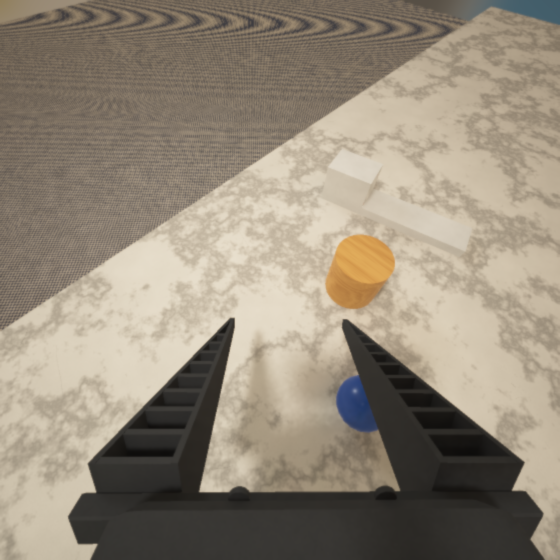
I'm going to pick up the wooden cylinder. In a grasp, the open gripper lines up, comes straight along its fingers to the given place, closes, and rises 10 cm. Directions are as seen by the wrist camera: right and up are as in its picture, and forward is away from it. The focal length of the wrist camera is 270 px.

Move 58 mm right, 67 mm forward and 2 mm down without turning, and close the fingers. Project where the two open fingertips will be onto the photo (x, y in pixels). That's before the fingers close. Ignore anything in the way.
(316, 311) and (391, 312)

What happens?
The fingers miss it, and close on air.

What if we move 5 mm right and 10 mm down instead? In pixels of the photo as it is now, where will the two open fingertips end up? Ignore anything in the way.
(242, 338) and (350, 339)

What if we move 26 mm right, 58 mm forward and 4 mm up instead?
(278, 305) and (357, 306)

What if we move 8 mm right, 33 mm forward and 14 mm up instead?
(254, 295) and (343, 296)

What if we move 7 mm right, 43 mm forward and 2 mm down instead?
(253, 316) and (338, 317)
